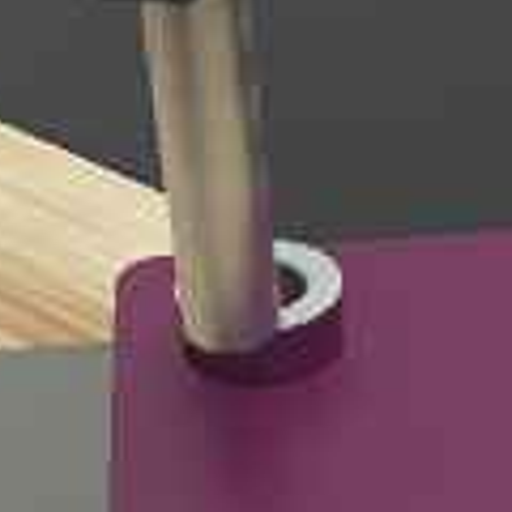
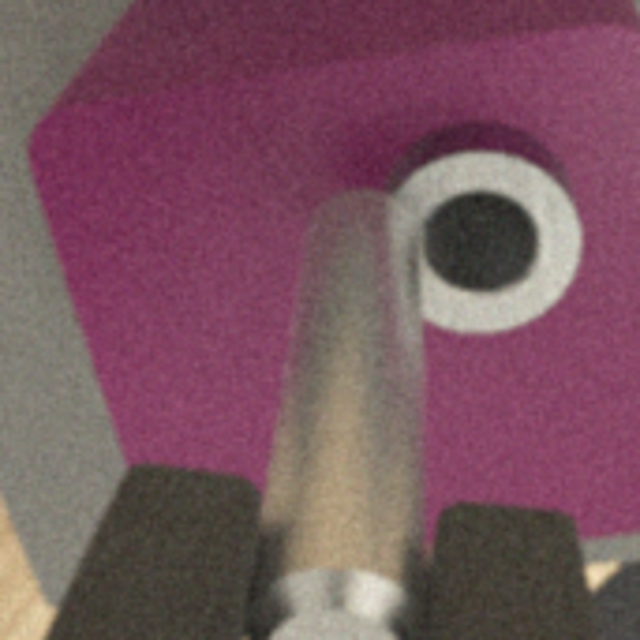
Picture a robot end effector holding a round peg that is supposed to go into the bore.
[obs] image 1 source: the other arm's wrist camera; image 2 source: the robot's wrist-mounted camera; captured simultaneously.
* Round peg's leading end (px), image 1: (234, 336)
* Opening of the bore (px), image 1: (258, 284)
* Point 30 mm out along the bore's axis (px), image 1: (240, 74)
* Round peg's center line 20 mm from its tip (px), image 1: (217, 194)
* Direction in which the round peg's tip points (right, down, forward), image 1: [0.03, 0.81, 0.59]
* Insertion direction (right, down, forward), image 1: [0.01, 0.79, 0.62]
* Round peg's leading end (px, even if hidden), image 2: (363, 234)
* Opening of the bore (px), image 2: (479, 245)
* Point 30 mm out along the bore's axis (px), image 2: (484, 410)
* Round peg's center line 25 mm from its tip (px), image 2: (355, 357)
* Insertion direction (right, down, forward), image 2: [0.11, -0.41, 0.91]
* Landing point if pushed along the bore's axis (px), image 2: (363, 232)
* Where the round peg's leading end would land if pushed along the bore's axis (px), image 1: (234, 338)
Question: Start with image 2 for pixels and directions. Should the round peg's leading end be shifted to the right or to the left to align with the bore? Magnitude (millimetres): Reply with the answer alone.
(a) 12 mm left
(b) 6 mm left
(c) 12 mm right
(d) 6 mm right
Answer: c
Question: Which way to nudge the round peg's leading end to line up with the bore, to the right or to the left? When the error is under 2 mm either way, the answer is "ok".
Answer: Right
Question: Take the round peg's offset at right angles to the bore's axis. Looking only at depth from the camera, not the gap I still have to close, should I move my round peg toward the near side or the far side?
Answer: Toward the far side.
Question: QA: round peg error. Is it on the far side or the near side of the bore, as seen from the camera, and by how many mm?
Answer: Near side, 1 mm
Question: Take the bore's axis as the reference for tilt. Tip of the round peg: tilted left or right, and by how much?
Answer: Left by 2°
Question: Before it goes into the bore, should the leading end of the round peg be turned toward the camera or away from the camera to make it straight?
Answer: toward
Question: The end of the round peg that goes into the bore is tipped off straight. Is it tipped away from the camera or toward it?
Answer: away
